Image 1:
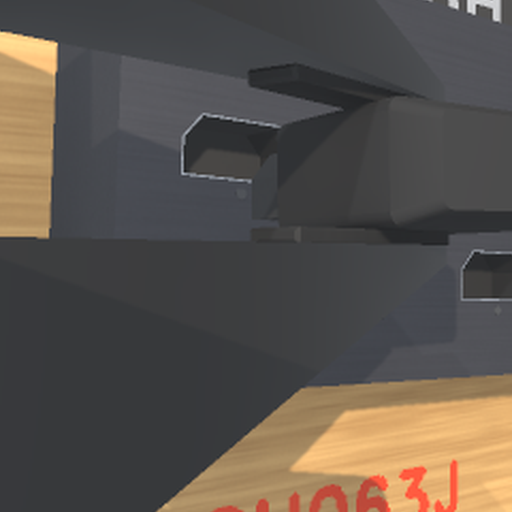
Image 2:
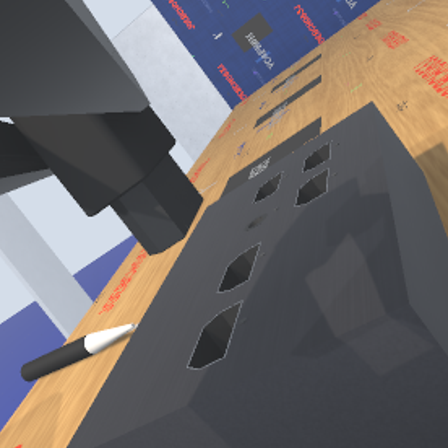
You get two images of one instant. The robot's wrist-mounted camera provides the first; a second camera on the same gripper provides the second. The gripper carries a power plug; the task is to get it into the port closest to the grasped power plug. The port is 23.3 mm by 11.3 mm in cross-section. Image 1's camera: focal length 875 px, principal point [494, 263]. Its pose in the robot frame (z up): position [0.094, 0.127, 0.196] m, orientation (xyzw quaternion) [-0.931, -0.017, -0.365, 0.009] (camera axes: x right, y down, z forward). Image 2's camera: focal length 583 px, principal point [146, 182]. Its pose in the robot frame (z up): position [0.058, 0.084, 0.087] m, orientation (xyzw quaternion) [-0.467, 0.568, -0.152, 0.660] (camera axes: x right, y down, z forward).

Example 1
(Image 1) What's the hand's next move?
Twist the power plug 3° clockwise, as seen from its tail end. Move the power plug 9 mm up in the image and 2 mm away from the camera. Then push it straight in.
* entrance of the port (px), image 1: [242, 150]
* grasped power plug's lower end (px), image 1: [312, 189]
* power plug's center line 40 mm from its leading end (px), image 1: [461, 170]
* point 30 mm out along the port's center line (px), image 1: [325, 133]
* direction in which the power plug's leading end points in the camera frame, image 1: [-0.67, 0.00, 0.74]
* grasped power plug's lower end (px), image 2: [177, 229]
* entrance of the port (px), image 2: [214, 336]
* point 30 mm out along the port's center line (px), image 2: [137, 236]
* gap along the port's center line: 26 mm
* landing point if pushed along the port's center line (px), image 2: [246, 320]
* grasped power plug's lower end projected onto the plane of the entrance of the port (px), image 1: [240, 198]
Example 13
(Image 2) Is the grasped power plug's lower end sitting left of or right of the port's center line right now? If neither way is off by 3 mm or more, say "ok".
right
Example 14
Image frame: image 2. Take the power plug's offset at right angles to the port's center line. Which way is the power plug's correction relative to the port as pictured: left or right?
Left
